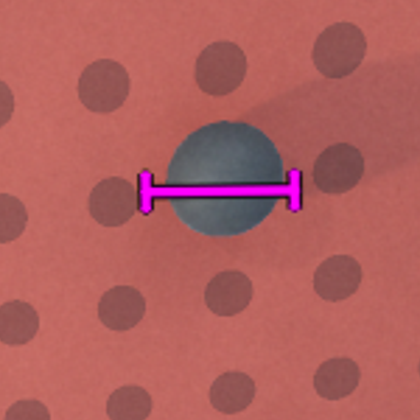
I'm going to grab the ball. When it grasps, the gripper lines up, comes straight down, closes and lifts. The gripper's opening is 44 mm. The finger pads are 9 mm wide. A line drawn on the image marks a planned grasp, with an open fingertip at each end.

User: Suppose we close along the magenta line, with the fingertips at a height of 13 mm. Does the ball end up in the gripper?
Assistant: Yes.
